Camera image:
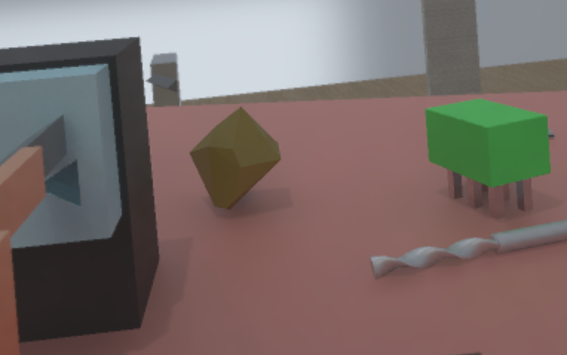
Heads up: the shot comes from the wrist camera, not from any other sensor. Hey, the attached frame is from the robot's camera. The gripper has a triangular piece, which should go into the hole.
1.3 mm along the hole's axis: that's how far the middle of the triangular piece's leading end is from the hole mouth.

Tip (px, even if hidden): (53, 134)
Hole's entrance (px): (64, 184)
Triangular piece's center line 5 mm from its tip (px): (48, 140)
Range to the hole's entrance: 18.6 cm
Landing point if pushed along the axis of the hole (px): (55, 133)

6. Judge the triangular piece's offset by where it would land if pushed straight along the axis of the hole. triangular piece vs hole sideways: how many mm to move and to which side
2 mm, right

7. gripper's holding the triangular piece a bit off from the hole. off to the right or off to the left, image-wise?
to the left

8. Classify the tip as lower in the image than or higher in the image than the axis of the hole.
Higher

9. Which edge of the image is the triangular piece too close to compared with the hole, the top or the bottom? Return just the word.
top
